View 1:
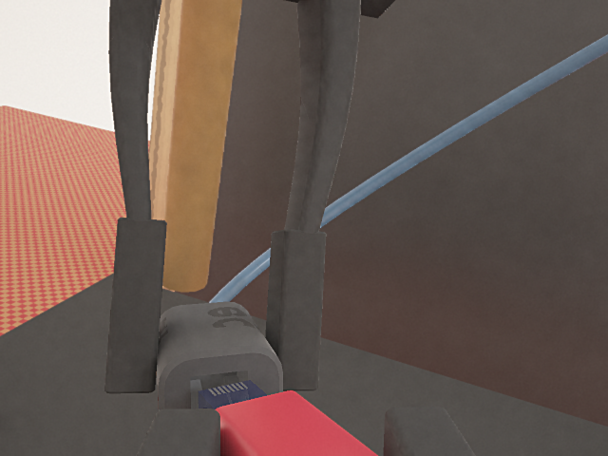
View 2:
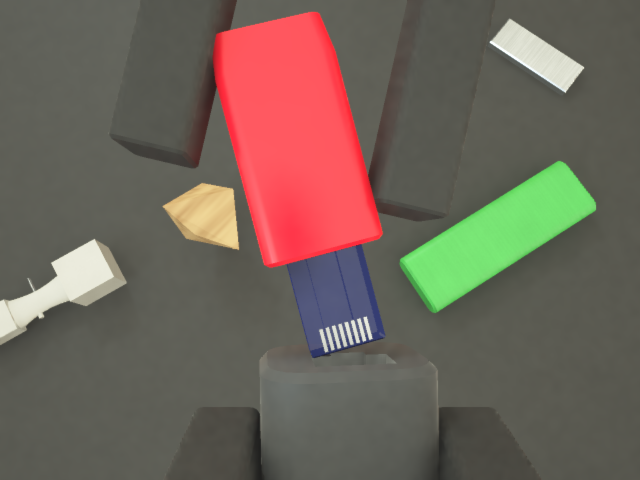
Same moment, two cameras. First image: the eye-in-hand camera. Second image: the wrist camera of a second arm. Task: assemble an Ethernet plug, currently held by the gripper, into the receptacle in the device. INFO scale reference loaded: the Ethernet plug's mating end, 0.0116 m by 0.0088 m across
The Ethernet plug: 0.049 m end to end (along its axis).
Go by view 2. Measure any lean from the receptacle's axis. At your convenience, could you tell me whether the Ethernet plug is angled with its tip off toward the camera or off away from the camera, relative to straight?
Away
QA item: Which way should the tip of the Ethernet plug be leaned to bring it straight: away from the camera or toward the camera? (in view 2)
The tip should be leaned 2° toward the camera.
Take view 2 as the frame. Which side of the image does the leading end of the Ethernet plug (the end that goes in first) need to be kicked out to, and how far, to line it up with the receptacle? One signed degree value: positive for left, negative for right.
14°
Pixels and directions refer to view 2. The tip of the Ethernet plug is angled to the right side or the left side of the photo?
It is angled to the right side.
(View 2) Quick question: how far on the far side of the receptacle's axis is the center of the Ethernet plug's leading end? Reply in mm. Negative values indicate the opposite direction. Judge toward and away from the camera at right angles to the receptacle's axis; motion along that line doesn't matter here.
1
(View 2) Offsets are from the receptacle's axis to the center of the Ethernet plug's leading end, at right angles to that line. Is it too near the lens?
No
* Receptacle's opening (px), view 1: [219, 389]
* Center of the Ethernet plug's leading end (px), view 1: [224, 399]
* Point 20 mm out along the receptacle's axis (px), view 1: [234, 436]
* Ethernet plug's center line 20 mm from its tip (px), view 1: [266, 443]
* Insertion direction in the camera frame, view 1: [-0.28, -0.13, 0.95]
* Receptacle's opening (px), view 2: [352, 360]
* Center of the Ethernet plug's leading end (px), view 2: [346, 344]
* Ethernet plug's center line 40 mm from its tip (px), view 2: [281, 96]
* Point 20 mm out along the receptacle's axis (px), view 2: [349, 230]
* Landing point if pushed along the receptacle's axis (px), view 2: [346, 358]
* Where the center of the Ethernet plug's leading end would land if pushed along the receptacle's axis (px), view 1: [223, 395]
